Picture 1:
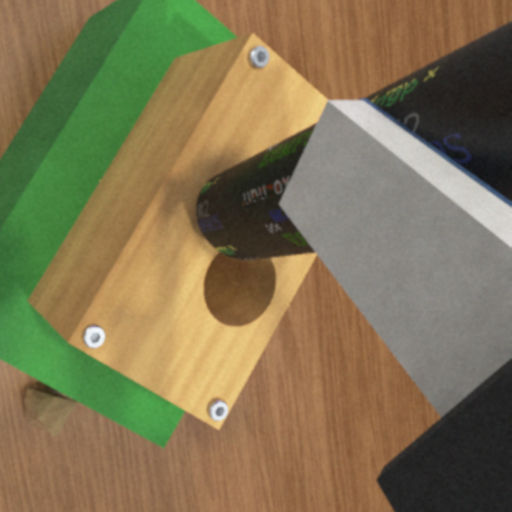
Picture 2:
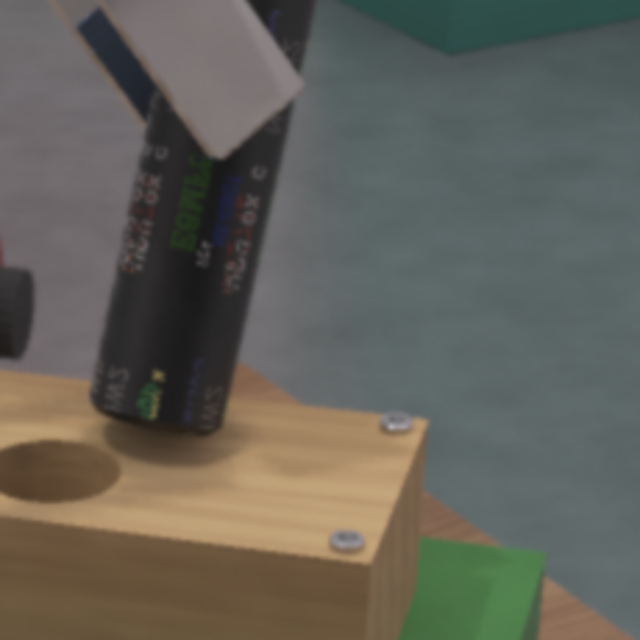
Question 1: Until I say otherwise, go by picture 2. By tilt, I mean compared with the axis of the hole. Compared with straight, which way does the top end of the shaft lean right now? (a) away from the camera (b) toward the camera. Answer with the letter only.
a
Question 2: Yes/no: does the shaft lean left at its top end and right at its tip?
no
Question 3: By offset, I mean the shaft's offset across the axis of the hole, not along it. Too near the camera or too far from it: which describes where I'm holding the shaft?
Too far from it.
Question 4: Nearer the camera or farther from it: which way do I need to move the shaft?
Nearer the camera.
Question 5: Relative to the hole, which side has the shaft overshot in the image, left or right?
Right
